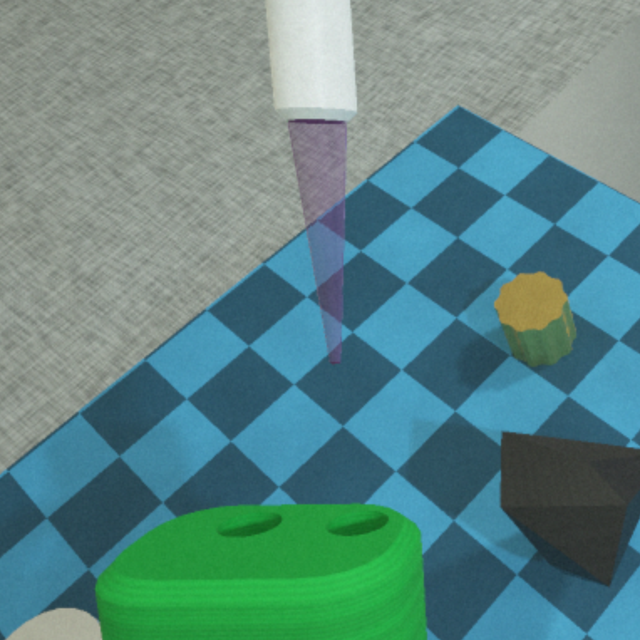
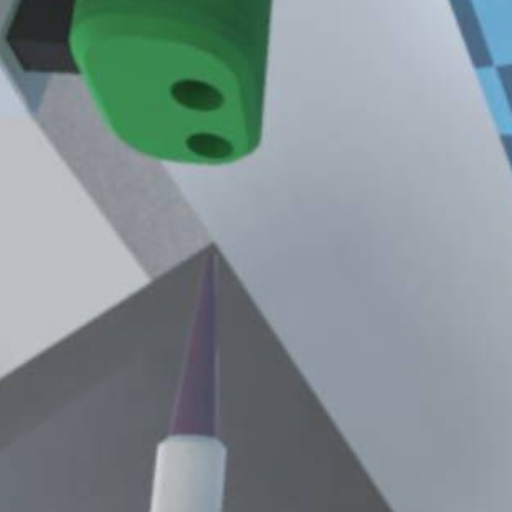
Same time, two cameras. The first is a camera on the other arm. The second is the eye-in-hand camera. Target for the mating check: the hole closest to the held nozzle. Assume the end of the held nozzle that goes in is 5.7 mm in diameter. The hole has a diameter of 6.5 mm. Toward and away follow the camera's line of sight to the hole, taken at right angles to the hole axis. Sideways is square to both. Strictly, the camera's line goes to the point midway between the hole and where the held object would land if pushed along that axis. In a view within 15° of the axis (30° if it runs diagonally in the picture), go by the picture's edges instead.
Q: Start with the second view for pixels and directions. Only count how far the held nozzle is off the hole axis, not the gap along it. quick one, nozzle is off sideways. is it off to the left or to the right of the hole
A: to the right
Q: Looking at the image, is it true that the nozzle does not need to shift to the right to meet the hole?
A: Yes
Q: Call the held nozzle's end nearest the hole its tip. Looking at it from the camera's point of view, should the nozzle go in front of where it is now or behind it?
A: behind
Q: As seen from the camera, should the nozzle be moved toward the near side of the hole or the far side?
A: far
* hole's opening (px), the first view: (357, 522)
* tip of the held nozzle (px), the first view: (335, 362)
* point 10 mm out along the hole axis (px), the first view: (351, 434)
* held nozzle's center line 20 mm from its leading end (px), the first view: (321, 171)
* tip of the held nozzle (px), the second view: (211, 254)
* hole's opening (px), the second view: (210, 146)
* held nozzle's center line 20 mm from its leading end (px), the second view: (197, 400)
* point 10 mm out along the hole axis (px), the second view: (203, 210)
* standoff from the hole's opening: 17 mm
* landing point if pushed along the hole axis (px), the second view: (222, 140)
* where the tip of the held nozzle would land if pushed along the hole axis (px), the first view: (346, 515)
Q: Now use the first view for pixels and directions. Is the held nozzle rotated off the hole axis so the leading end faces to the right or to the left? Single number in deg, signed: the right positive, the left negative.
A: 0.0
